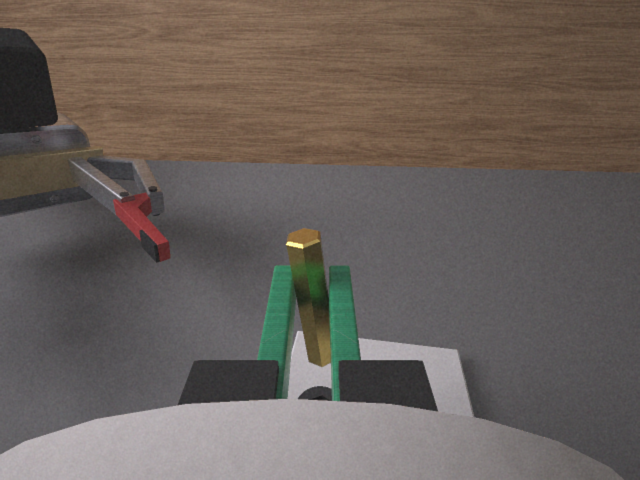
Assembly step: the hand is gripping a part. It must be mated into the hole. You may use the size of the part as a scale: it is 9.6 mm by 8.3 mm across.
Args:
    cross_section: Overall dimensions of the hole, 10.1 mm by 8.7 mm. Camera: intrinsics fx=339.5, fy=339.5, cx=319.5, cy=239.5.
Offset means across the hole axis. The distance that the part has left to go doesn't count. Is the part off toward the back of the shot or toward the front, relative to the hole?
Toward the back
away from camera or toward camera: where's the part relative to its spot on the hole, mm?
away from camera, 3.6 mm
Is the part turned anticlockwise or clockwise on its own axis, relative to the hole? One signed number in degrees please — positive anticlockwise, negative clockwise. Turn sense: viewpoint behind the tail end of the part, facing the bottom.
9
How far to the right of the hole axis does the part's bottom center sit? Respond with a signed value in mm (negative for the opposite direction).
0.6
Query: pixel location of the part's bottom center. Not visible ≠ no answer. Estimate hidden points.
[322, 355]
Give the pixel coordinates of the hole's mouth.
[320, 408]
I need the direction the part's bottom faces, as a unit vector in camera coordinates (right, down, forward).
[0.11, 0.86, 0.50]
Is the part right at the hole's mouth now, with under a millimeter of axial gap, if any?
no
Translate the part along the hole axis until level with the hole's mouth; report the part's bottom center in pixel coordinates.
[321, 398]
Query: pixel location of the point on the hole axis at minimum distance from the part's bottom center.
[320, 365]
